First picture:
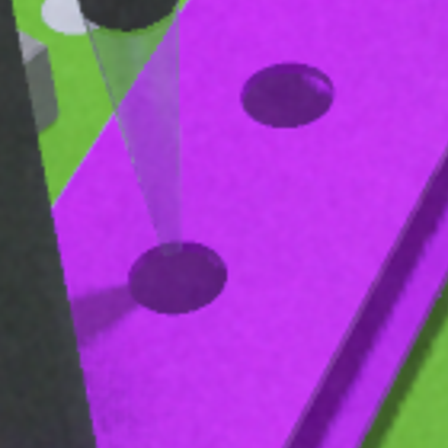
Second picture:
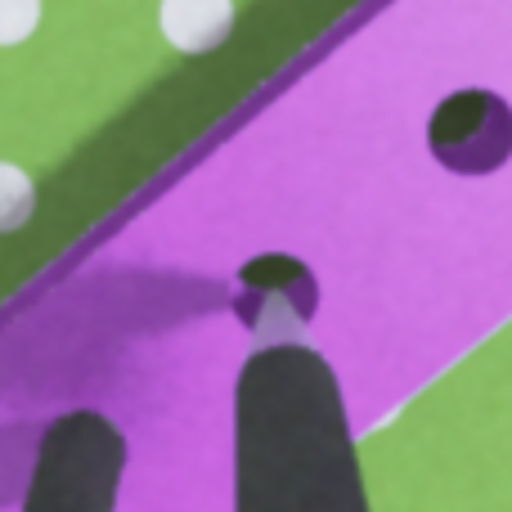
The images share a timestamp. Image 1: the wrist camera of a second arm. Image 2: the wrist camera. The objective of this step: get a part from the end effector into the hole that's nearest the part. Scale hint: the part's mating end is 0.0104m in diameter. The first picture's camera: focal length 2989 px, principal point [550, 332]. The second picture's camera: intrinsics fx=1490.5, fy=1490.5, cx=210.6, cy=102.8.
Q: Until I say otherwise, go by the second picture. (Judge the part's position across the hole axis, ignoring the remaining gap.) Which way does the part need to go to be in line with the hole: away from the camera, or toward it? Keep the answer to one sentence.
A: It needs to go away from the camera.
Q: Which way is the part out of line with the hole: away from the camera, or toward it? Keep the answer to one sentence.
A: It is out of line toward the camera.
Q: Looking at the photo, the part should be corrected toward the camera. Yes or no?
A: No
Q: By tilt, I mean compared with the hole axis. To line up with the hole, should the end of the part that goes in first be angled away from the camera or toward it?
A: toward
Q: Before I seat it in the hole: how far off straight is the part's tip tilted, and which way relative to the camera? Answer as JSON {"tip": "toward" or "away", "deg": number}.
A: {"tip": "away", "deg": 2}
